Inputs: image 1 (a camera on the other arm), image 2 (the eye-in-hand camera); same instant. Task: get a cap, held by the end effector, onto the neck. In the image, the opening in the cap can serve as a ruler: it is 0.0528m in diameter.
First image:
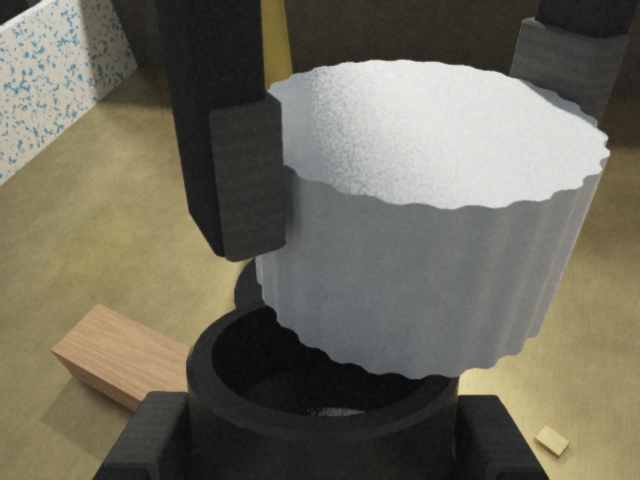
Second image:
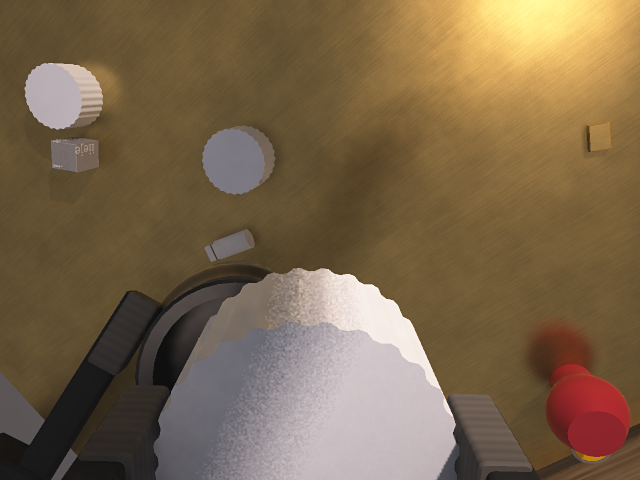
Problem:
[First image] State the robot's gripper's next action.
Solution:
Tilt the cap's back end 2° left and 17° to the far side, pivoting on its leading end. Move the cap 1.44 cm left and 1.18 cm to the near side. Then slide it straight on.
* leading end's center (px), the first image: (399, 263)
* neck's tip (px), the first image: (322, 345)
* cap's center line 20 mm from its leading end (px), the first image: (411, 176)
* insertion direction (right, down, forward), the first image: [-0.01, 0.95, 0.32]
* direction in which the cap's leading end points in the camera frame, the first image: [-0.01, 0.81, 0.59]
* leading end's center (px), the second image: (309, 378)
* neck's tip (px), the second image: (234, 374)
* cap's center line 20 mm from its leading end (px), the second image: (307, 426)
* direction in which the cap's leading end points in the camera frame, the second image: [0.00, -0.24, 0.97]
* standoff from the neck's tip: 1.27 cm
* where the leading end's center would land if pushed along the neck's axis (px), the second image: (303, 367)
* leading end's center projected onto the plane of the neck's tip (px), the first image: (396, 320)

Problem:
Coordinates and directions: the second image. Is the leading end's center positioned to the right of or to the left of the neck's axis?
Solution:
right

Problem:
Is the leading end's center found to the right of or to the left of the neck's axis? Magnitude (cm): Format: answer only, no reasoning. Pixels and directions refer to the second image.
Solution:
right, 1.86 cm

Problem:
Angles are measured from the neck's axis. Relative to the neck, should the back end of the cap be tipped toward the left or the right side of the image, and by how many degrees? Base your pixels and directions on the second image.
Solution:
Toward the right side, 8 degrees

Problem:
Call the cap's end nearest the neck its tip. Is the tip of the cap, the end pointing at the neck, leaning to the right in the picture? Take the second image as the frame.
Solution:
Yes

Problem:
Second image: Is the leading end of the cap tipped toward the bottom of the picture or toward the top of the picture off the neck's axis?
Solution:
up

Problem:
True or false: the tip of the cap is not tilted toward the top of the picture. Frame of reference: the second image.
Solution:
False
